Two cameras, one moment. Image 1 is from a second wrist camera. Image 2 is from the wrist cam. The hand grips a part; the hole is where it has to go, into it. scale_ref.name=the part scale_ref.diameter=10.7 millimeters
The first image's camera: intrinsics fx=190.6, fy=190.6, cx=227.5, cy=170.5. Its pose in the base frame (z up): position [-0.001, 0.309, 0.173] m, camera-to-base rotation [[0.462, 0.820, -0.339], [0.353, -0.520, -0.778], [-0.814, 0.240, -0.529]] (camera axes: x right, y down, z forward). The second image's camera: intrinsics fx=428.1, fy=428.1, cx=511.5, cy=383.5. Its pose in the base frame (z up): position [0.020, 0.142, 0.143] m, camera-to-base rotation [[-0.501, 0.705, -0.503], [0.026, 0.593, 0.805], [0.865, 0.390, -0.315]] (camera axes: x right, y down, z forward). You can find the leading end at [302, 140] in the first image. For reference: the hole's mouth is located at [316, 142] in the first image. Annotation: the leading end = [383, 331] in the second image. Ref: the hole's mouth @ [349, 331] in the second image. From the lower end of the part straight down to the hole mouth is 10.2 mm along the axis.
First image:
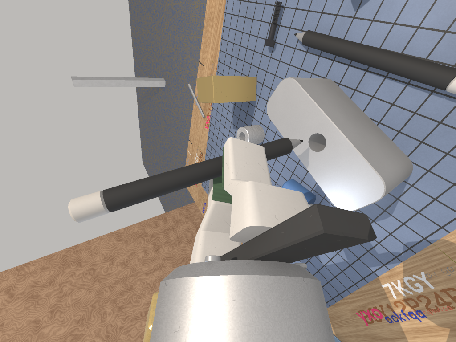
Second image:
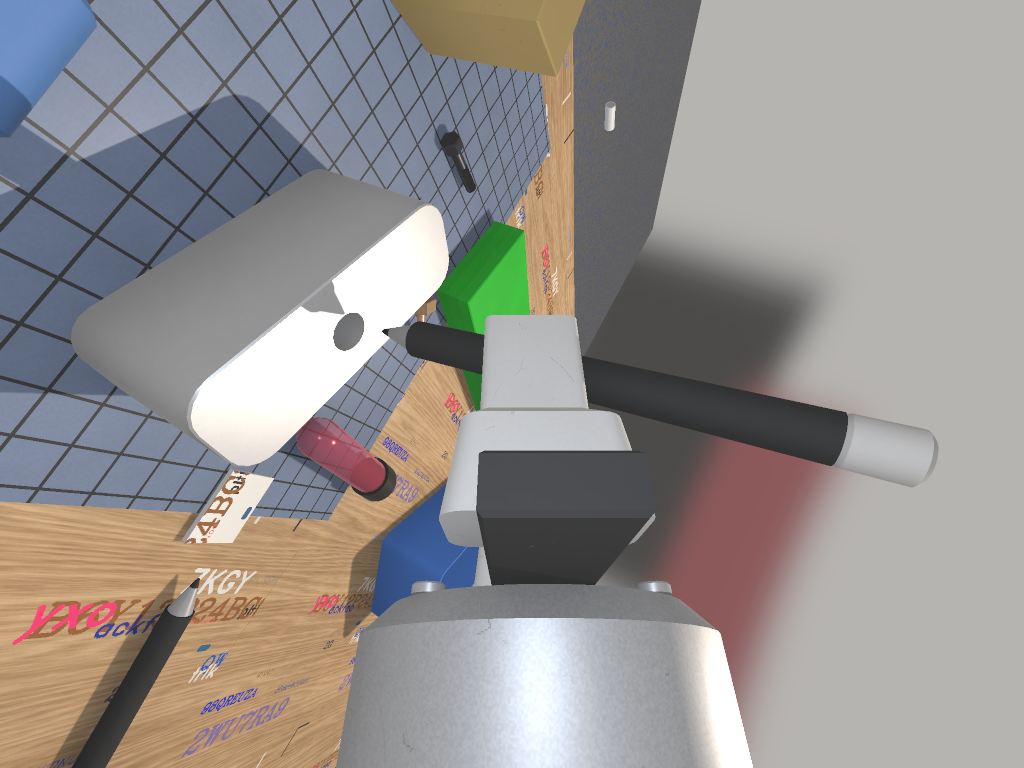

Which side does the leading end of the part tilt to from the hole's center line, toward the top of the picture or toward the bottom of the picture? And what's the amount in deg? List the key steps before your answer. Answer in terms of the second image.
Leading end at [383, 331]
50 mm back along its center line: [526, 365]
If it were straight, that would be at [524, 395]
The difference has a component of 27.1 px toward the top of the picture
At about 3.76 px/mm, that's 27.1 / 3.76 = 7.2 mm
Its rear end leans asin(7.2 / 50) = 8° that way, so its leading end points toward the bottom of the picture
So: 8 degrees down

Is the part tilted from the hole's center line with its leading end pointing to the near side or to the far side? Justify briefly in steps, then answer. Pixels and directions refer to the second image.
If it were straight, the part would be seen about 54° from end-on
It's seen about 46° from end-on
Its rear end leans 54 - 46 = 8° to the near side, so its leading end points to the far side
So: Far side
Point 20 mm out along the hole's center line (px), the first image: [298, 147]
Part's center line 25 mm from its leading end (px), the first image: [272, 150]
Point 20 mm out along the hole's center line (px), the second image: [399, 355]
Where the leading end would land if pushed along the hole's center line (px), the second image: [358, 319]
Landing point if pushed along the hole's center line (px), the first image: [311, 138]
